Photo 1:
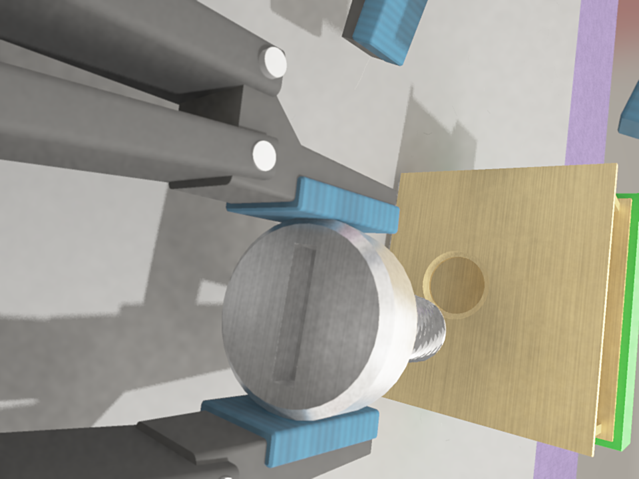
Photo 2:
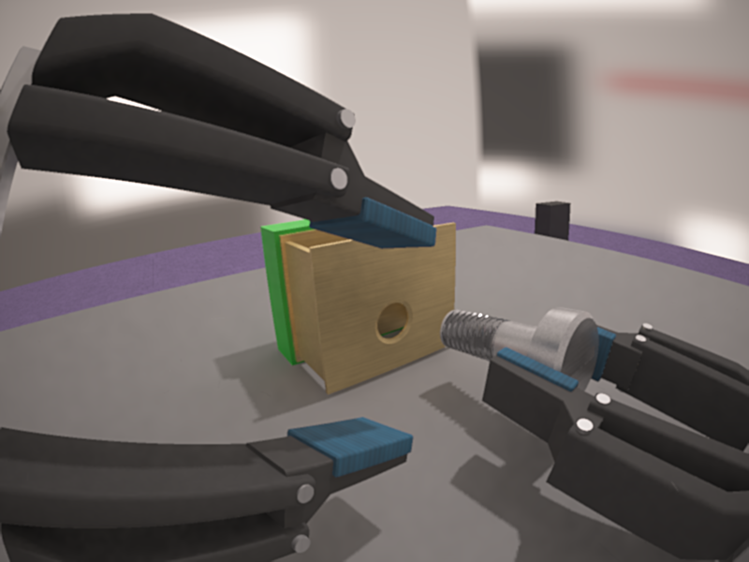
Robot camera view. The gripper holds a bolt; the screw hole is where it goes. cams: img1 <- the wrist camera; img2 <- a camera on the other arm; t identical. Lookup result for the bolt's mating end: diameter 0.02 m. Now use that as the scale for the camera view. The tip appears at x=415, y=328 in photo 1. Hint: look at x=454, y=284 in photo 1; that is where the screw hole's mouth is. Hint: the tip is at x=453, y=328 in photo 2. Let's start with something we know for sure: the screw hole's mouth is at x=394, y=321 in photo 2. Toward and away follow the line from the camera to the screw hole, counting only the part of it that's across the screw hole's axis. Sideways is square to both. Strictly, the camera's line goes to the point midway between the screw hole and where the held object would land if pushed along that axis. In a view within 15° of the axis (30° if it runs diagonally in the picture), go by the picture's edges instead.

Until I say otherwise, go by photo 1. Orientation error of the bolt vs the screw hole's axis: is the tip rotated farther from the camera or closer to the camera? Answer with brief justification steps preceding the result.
If it were straight, the bolt would be seen about 27° from end-on
It's seen about 19° from end-on
Its rear end leans 27 - 19 = 8° closer to the camera, so its tip points farther from the camera
So: Farther
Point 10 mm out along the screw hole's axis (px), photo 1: x=443, y=280
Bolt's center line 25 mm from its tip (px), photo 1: x=384, y=324
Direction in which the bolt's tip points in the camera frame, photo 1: [0.49, 0.20, 0.85]
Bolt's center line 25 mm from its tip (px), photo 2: x=492, y=339
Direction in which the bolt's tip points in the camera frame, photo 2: [-0.55, -0.10, 0.83]
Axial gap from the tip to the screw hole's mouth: 25.2 mm
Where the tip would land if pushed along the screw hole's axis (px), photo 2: x=420, y=313
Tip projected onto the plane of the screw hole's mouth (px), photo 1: x=448, y=333
